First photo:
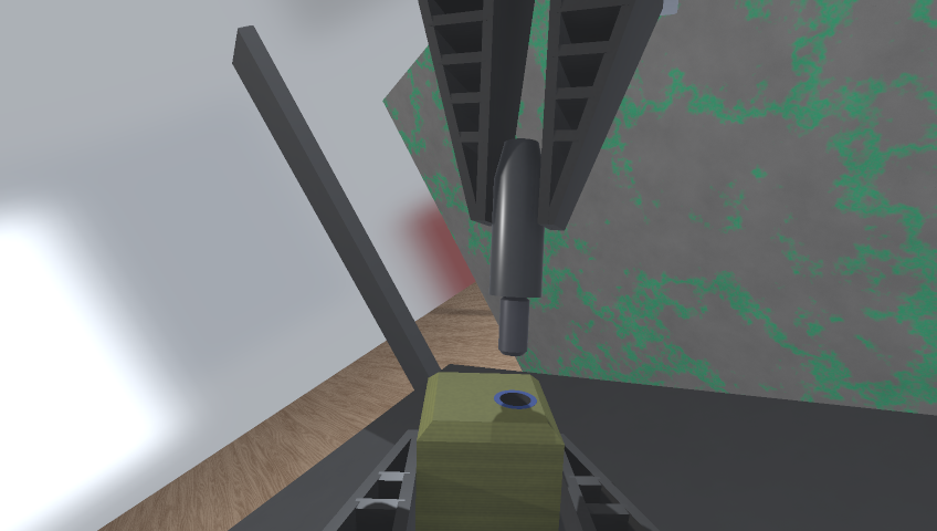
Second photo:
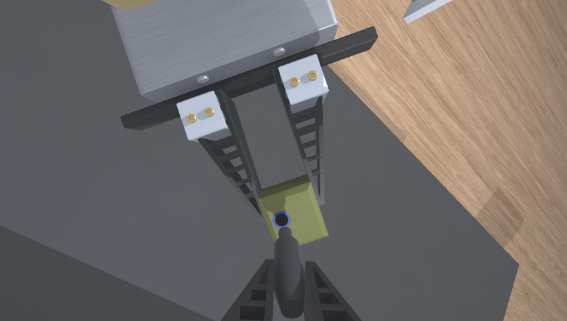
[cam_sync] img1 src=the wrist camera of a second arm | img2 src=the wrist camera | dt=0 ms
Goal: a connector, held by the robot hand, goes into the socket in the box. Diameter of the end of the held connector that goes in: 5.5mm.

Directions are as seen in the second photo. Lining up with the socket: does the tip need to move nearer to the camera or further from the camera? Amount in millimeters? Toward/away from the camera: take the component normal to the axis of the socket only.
Nearer, 1.9 mm
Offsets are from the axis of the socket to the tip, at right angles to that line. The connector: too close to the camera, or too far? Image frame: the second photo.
Too far
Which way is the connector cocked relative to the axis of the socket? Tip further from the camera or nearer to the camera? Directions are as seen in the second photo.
Nearer
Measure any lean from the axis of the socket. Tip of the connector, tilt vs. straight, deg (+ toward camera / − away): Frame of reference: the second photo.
8.4°
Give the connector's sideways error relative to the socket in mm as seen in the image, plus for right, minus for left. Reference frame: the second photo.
+1.3 mm
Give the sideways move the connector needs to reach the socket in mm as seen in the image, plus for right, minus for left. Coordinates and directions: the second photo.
-1.3 mm
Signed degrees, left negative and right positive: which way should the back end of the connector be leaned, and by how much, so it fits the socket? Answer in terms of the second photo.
-1.9°
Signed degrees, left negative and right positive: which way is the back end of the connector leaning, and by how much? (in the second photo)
+1.9°
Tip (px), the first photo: (512, 354)
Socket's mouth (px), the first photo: (515, 399)
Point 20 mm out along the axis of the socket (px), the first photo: (520, 293)
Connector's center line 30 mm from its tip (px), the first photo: (519, 194)
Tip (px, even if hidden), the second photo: (284, 231)
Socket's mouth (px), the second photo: (281, 219)
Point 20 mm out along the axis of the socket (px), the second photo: (281, 239)
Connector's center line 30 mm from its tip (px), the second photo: (290, 284)
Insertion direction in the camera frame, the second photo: [-0.01, -0.15, 0.99]
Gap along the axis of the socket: 7.9 mm
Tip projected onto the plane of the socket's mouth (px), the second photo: (284, 224)
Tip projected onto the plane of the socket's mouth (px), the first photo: (510, 394)
